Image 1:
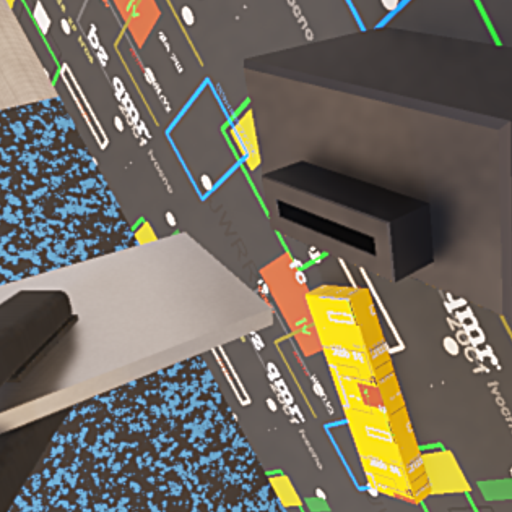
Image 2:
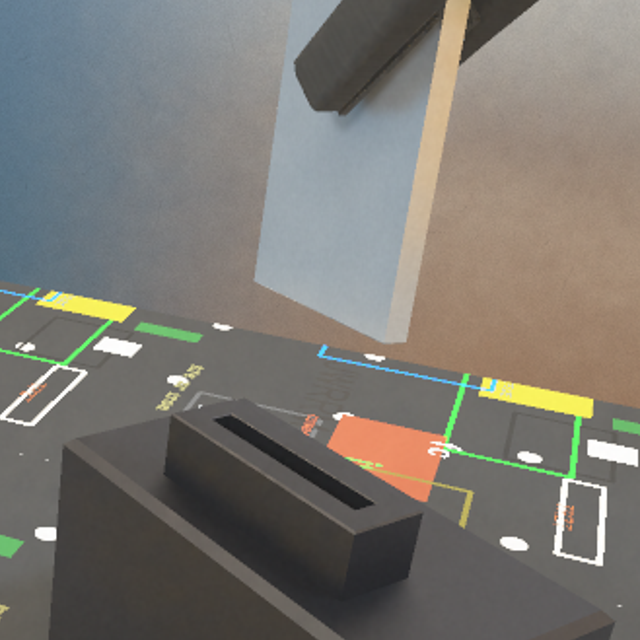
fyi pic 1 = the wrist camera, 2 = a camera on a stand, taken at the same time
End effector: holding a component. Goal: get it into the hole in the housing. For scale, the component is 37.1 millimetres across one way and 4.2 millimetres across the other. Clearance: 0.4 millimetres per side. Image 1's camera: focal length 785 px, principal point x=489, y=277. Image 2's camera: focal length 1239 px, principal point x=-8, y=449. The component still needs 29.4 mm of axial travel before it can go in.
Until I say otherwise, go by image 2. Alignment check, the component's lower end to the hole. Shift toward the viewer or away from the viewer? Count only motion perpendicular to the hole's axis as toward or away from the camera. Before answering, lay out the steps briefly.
Image 2: tip at x=324, y=310, hole at x=289, y=458
Image 1: tip at x=227, y=275, hole at x=323, y=226
Let g be the gap along the axis, d the offset away from image 2's camera, and s the offset to the right in image 2
s ≈ 1.6 mm
In image 2 it looks 25.4 mm out along the axis: 0.89 g + 0.45 d = 25.4
In image 1 it looks 1.5 mm across the axis (down is positive): -0.97 d - 0.24 s = 1.5
Solving: g = 29.5 mm, d = -1.9 mm
So: away
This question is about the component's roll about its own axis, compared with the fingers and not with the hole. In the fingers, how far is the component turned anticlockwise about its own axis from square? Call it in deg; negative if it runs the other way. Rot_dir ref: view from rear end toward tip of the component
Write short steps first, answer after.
Across its tip, its midline runs from x=313, y=310 to x=334, y=309
Square in the fingers, that would run from x=315, y=311 to x=333, y=308
So it's rolled about 10° clockwise
So: -10
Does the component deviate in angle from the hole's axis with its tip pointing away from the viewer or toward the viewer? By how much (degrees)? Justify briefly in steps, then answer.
If it were straight, the component would be seen about 70° from end-on
It's seen about 75° from end-on
Its rear end leans 75 - 70 = 5° away from the viewer, so its tip points toward the viewer
So: 5 degrees toward
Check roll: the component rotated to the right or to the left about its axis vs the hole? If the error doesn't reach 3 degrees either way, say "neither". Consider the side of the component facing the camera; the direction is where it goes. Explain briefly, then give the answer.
Across its tip, its midline runs from x=313, y=310 to x=334, y=309
Matched to the hole, that would run from x=315, y=311 to x=333, y=308
So it's rolled about 9° to the left
So: left
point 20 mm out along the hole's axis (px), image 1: x=255, y=255
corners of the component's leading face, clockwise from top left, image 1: x=185, y=231, x=272, y=308, x=273, y=324, x=186, y=246
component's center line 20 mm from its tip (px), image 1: x=138, y=305
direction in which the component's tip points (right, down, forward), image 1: [0.70, -0.31, 0.64]
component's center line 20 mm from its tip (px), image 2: x=343, y=190
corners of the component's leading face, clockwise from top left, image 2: x=253, y=281, x=273, y=280, x=405, y=343, x=383, y=344
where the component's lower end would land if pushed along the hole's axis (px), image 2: x=297, y=464
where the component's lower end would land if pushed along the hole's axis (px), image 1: x=330, y=230
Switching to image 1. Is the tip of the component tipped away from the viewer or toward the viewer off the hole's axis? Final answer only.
toward
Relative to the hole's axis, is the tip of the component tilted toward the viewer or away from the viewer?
toward
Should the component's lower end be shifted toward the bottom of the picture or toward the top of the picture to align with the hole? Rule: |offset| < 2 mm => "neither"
neither
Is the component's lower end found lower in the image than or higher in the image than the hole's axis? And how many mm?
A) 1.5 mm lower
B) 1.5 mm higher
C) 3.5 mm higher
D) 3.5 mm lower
A
